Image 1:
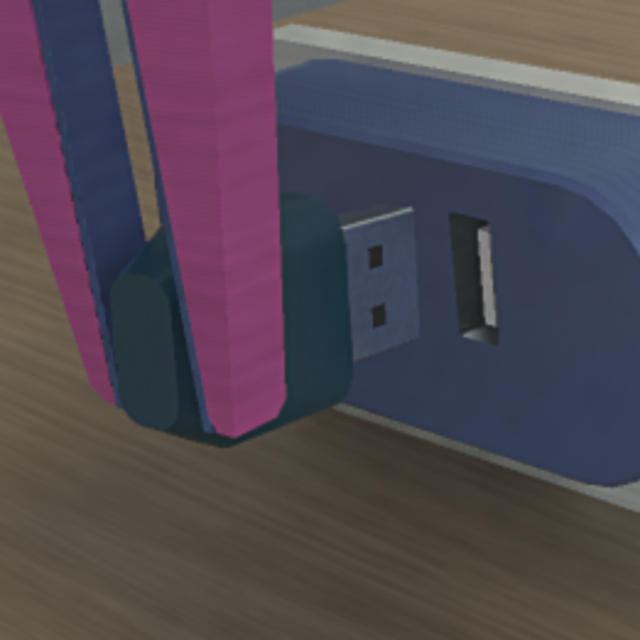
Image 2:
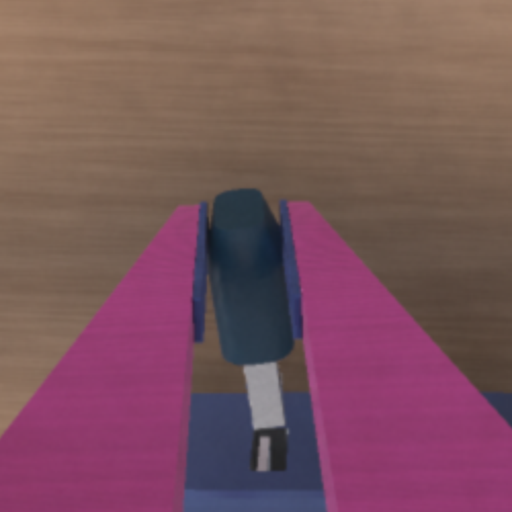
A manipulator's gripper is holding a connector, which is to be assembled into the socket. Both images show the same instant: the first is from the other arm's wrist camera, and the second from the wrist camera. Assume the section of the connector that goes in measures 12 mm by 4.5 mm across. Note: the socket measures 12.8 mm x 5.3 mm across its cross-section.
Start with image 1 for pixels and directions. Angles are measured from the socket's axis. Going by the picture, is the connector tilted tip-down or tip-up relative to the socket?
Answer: tip-down

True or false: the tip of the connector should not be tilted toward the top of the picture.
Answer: False

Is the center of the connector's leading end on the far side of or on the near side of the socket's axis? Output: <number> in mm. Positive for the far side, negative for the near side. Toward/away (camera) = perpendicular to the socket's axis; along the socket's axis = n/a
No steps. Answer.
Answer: -1.7

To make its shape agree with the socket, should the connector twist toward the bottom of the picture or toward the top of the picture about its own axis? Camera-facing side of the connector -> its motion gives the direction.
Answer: down

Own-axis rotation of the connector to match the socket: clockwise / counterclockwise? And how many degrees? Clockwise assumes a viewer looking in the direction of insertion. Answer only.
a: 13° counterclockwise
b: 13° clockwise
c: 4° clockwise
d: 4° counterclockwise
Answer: c

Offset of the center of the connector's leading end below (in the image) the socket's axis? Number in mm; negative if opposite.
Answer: -3.7

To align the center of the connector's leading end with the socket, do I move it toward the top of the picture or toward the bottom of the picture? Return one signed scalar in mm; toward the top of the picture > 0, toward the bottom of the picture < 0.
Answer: -3.7

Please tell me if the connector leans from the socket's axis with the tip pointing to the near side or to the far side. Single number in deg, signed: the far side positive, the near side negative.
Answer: 9

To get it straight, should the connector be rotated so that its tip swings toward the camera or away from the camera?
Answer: Toward the camera
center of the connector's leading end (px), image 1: (399, 270)
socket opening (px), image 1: (474, 279)
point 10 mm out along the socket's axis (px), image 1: (399, 315)
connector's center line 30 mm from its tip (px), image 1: (150, 349)
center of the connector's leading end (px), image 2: (268, 403)
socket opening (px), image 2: (269, 448)
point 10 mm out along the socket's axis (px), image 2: (267, 385)
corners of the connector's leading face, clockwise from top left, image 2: (251, 381), (281, 377), (286, 426), (253, 430)
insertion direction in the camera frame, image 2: [0.04, 0.97, 0.23]
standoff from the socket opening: 9.3 mm
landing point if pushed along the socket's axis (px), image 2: (270, 462)
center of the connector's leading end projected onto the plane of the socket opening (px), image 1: (468, 238)

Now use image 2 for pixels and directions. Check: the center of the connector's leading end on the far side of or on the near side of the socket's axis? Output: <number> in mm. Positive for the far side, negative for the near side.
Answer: -4.1

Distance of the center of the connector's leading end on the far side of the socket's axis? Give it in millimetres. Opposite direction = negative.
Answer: -4.1
